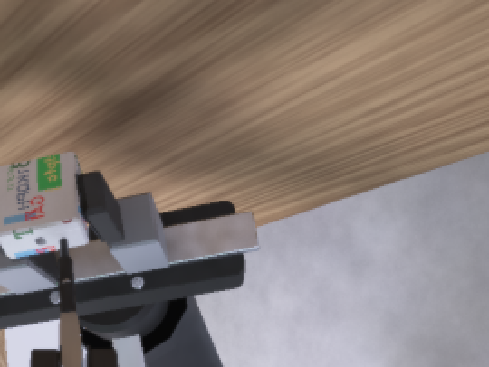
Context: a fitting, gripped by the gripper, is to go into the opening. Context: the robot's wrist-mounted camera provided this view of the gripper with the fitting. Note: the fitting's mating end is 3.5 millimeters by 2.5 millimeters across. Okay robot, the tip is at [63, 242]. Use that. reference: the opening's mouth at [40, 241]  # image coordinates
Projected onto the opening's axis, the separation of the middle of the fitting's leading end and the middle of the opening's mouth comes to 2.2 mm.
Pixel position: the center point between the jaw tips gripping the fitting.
[74, 365]

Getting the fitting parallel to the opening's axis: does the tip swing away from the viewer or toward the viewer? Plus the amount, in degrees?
Toward, 11°

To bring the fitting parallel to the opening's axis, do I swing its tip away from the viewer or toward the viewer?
Toward

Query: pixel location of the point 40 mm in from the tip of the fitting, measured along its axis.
[71, 350]

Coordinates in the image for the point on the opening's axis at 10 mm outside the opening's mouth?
[41, 269]

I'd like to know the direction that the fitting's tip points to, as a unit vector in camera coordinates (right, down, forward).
[-0.07, -0.72, 0.69]

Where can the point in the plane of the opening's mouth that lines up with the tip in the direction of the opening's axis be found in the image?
[63, 235]

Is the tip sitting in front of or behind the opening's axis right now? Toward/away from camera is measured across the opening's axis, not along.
In front

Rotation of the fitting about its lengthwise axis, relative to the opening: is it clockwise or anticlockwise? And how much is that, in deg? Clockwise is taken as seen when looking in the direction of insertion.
Unclear from this view: somewhere between 56° clockwise and 2° anticlockwise. A closer look or another angle would help.

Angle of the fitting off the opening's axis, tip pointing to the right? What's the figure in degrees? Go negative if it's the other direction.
0

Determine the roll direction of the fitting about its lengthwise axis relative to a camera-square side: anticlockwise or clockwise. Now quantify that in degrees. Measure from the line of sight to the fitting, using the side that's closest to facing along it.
Hard to tell from this view: somewhere between 12° clockwise and 46° anticlockwise. A closer look or another angle would help.

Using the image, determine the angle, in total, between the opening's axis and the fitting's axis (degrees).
11°
